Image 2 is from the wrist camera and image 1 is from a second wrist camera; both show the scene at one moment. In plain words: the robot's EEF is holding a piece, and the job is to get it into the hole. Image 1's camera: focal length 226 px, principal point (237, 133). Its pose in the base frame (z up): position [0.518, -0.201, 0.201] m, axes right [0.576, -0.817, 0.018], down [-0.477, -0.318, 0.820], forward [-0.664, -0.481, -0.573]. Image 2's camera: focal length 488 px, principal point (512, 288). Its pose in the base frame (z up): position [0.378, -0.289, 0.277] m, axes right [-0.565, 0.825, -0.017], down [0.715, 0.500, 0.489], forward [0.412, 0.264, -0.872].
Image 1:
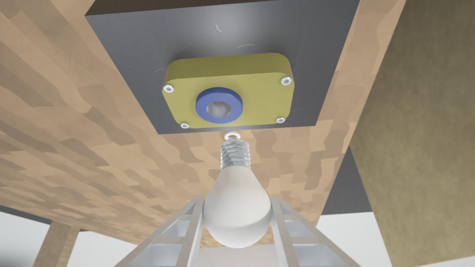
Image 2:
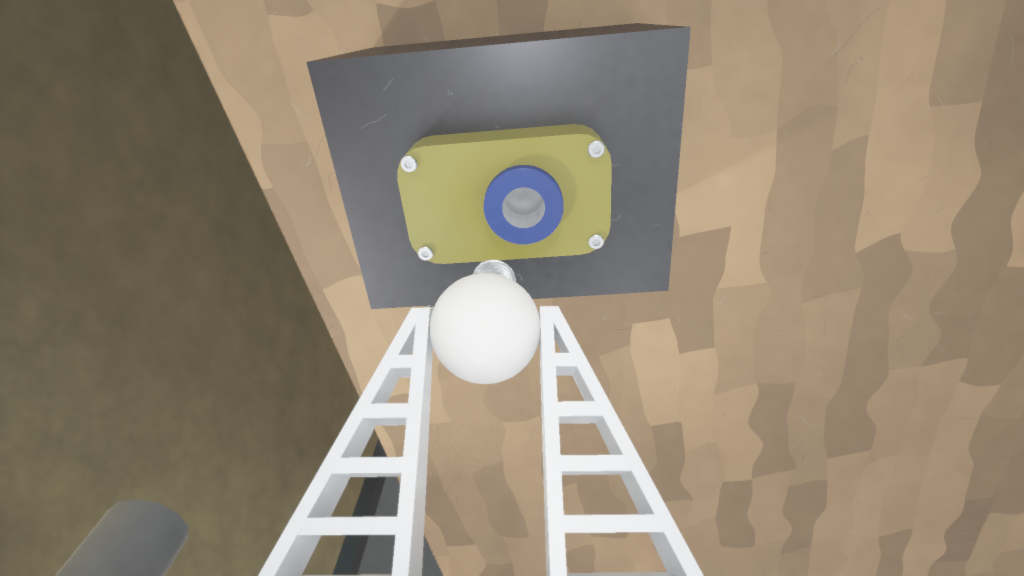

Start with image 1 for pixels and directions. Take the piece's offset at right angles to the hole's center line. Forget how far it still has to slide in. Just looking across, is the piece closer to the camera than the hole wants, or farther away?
closer
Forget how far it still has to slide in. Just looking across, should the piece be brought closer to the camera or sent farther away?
farther away
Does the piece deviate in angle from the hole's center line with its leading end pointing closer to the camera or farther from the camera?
Closer
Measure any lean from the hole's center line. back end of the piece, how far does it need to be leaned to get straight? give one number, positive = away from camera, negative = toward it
-4°
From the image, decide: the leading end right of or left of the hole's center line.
Right
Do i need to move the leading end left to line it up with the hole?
Yes
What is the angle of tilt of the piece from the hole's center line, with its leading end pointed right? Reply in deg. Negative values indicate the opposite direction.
-2
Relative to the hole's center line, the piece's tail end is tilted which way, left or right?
Right
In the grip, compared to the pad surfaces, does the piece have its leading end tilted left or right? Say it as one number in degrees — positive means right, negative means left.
-2
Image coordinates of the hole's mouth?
(219, 109)
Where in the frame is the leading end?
(234, 144)
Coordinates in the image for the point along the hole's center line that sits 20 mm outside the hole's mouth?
(218, 136)
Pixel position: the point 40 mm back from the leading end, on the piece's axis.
(238, 233)
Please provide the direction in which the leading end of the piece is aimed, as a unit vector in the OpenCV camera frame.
[-0.04, -0.86, 0.51]
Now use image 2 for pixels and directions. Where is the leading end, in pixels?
(494, 279)
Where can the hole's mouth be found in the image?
(523, 208)
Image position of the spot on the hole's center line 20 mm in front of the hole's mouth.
(523, 229)
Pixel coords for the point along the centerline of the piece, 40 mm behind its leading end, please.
(482, 346)
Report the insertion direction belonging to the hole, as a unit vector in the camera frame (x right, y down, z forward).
[0.02, -0.49, 0.87]
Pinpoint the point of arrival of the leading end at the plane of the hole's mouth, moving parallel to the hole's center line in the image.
(498, 237)
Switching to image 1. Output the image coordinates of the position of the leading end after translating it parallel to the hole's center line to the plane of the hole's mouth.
(234, 96)
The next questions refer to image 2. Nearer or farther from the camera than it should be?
farther
